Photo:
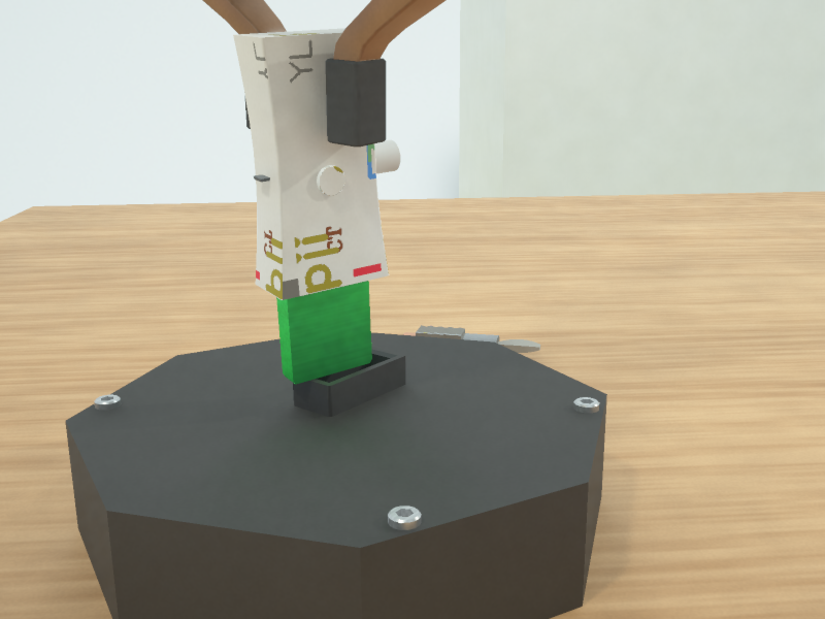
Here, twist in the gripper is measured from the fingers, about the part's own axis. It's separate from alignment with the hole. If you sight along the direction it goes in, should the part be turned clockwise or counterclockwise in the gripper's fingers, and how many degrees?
Counterclockwise, 18 degrees
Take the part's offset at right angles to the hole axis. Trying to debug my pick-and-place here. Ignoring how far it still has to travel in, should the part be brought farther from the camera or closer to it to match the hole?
Farther
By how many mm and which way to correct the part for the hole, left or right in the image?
6 mm right
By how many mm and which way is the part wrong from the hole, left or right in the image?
6 mm left
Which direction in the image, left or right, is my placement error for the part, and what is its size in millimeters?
Left, 6 mm
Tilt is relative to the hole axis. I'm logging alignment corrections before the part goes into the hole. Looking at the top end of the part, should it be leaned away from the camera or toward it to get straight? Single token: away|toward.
away
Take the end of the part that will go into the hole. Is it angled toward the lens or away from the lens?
Away from the lens
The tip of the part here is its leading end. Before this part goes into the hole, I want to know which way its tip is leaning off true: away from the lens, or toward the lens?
Away from the lens
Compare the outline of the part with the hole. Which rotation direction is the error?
Clockwise
